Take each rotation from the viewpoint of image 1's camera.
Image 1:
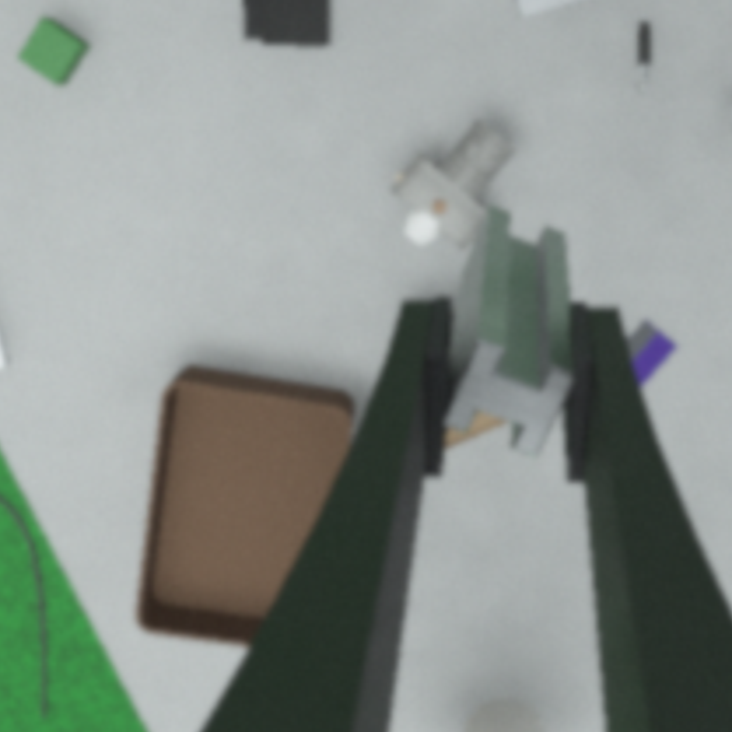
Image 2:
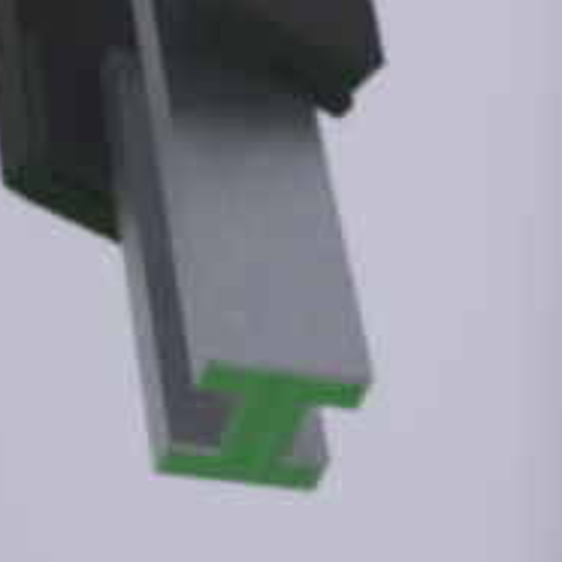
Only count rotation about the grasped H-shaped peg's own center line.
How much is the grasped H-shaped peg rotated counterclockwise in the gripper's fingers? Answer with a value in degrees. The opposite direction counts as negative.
-20
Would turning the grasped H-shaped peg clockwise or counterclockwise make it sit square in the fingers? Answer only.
counterclockwise
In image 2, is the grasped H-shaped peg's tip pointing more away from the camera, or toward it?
toward
